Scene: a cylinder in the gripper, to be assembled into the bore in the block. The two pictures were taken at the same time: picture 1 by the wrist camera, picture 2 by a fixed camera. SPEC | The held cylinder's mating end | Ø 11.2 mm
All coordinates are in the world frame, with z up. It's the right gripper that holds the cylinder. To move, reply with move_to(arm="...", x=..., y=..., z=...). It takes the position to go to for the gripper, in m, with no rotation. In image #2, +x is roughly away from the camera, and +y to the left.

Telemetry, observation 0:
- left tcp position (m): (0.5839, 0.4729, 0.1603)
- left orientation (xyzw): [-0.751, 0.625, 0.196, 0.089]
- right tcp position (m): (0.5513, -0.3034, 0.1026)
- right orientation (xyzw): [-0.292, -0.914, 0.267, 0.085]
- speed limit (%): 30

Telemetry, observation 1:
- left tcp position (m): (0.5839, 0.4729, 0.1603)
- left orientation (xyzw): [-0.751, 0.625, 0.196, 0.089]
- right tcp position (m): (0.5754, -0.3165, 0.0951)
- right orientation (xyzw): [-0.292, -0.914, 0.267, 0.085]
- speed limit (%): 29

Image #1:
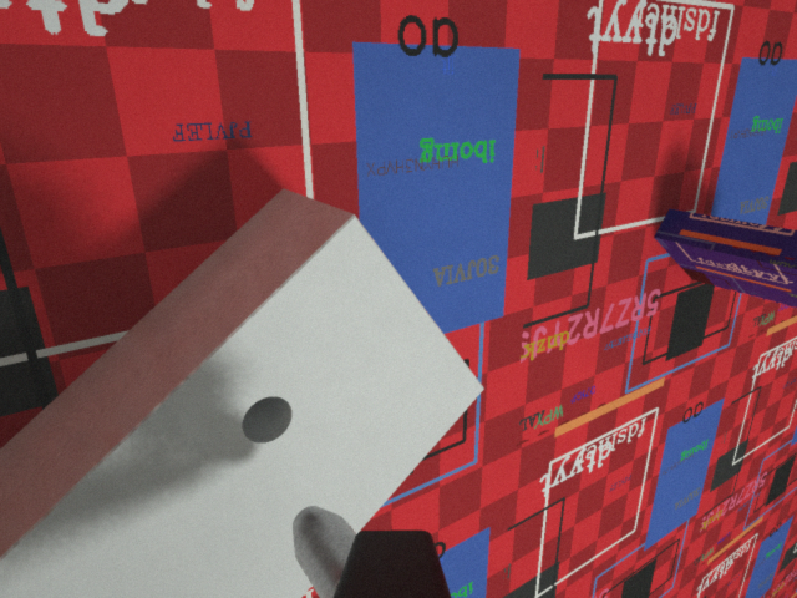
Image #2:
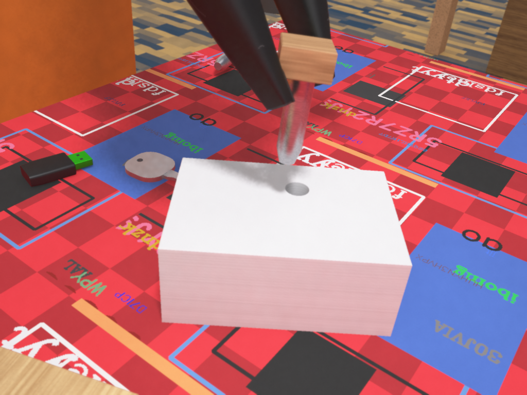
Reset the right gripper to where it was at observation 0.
move_to(arm="right", x=0.5513, y=-0.3034, z=0.1026)

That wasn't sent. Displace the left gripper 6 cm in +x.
move_to(arm="left", x=0.6439, y=0.4729, z=0.1603)

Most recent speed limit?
29%
